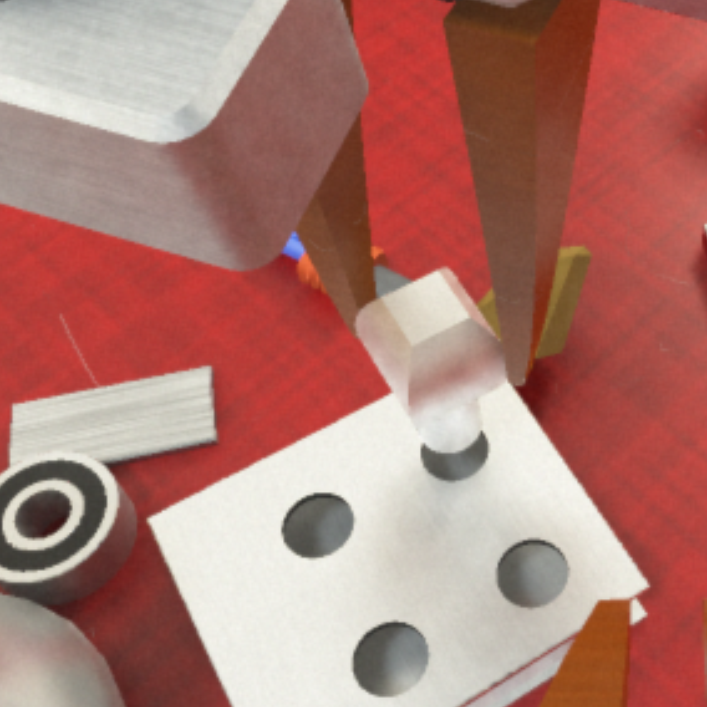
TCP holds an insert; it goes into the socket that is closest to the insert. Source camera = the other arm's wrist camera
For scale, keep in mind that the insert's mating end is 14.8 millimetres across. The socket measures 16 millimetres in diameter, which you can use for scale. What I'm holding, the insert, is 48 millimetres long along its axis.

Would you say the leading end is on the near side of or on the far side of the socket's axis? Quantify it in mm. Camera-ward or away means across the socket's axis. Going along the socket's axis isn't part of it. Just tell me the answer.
Far side, 2 mm
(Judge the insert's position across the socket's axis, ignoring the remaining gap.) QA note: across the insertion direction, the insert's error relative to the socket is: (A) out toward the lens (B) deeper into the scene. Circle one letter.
B
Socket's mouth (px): (454, 450)
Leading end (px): (450, 425)
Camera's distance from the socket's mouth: 28.3 cm
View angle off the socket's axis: 28°
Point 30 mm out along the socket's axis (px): (440, 385)
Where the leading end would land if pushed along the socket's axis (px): (453, 442)
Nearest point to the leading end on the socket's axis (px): (451, 433)
